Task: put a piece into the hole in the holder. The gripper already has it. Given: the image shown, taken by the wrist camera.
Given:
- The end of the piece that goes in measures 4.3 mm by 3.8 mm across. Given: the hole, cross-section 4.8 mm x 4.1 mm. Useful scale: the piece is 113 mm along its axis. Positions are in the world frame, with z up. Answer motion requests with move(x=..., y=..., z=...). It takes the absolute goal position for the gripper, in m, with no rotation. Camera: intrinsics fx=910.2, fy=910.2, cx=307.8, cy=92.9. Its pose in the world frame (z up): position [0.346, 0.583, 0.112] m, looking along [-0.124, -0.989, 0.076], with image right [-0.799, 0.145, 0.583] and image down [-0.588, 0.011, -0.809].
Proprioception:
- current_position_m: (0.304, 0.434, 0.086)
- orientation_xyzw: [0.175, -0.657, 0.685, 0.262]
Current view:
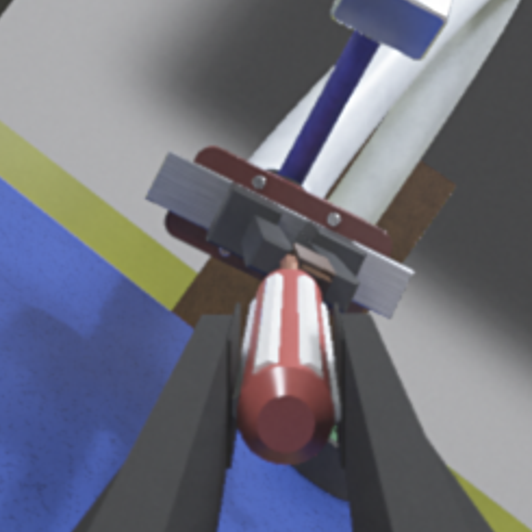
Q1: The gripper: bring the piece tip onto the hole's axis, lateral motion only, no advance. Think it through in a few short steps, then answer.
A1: Now at (0.304, 0.434, 0.086)
Move by (-0.010, 0.000, -0.003)
x: 0.304 - 0.010 = 0.294
y: 0.434 + 0.000 = 0.434
z: 0.086 - 0.003 = 0.083
So: move(x=0.294, y=0.434, z=0.083)
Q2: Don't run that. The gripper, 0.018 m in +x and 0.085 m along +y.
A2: move(x=0.322, y=0.519, z=0.086)
